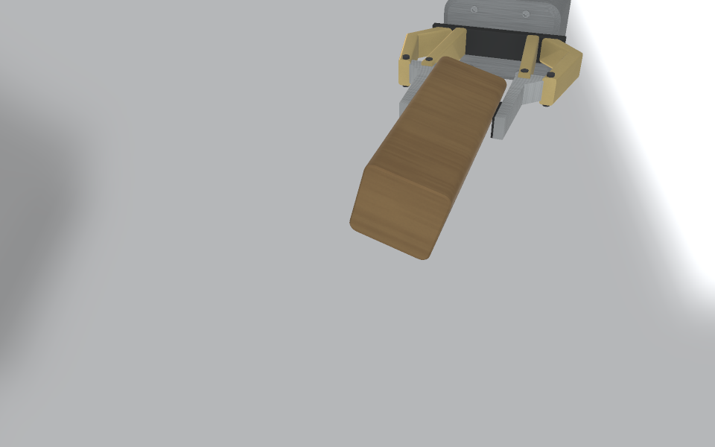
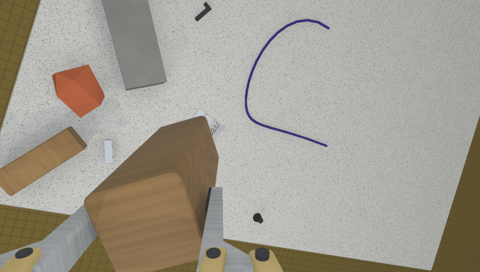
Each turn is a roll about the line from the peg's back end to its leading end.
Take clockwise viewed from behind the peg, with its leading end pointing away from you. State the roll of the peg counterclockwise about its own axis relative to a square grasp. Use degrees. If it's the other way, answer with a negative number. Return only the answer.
16

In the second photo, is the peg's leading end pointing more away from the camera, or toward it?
away

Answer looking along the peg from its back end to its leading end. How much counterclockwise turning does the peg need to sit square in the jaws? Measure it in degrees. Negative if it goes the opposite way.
-16

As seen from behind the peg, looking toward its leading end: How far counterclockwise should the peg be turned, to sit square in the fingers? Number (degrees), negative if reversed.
-16
